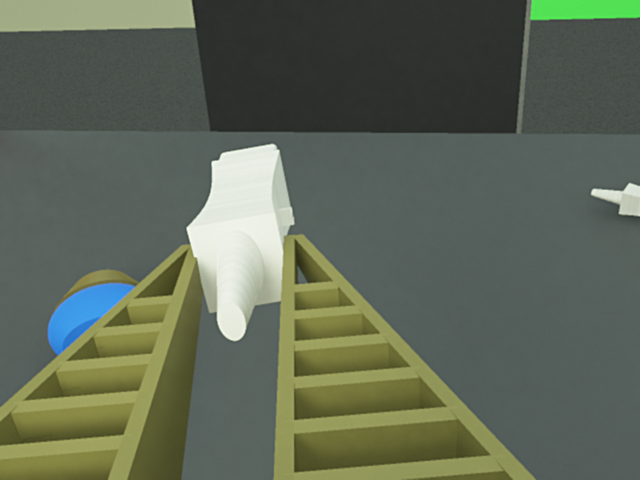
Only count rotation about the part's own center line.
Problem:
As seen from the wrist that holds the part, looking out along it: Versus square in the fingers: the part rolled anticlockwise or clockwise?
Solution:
Anticlockwise
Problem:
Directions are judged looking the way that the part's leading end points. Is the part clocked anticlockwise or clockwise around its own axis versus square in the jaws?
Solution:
Anticlockwise
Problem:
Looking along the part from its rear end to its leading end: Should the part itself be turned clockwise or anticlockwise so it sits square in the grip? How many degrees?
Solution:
Clockwise, 5°
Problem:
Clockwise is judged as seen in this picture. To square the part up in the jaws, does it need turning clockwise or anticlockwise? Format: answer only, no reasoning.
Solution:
Clockwise
